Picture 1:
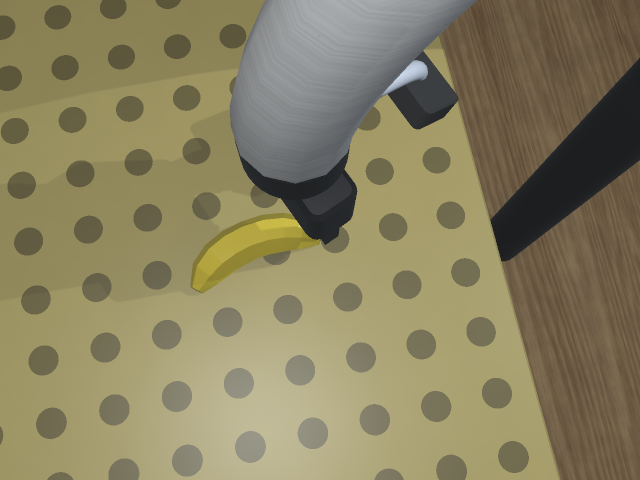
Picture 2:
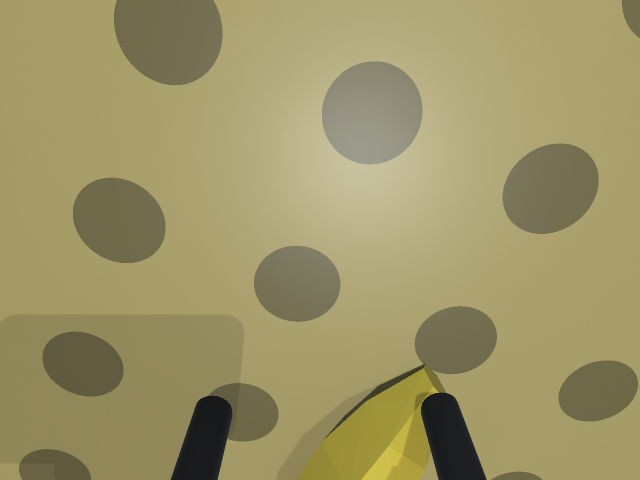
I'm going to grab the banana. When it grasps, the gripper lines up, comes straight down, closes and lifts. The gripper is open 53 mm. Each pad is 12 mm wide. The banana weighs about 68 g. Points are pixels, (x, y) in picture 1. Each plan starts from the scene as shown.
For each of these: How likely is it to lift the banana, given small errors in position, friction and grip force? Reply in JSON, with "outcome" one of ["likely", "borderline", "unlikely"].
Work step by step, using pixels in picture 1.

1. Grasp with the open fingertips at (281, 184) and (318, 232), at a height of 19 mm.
Way in: clear.
The fingers overlap it by 5 mm from their tips.
They meet a corner or a slope.
That's too steep for friction to hold.
Answer: {"outcome": "unlikely"}

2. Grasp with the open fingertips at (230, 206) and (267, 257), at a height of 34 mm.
Way in: clear.
Between the pads: nothing. They close 3 mm short of it.
Answer: {"outcome": "unlikely"}
